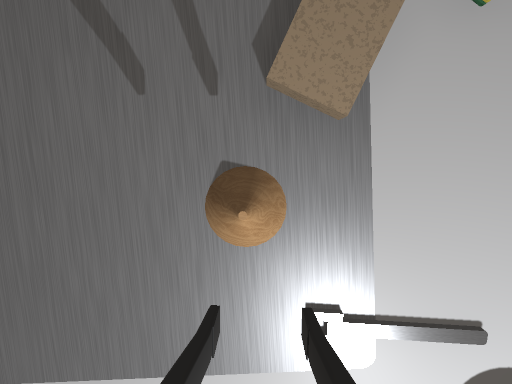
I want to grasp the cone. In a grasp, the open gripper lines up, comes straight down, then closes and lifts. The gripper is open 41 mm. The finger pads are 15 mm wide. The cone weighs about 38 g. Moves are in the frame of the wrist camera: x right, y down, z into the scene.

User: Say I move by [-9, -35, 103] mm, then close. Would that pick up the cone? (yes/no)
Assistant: no

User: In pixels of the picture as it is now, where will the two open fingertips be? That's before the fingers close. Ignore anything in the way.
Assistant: [222, 226] and [272, 227]

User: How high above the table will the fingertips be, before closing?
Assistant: 27 mm

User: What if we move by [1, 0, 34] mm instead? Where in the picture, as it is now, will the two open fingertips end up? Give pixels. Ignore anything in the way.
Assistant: [228, 297] and [295, 298]

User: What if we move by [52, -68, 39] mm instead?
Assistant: [310, 185] and [377, 186]

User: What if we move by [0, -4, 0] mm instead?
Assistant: [219, 312] and [301, 314]
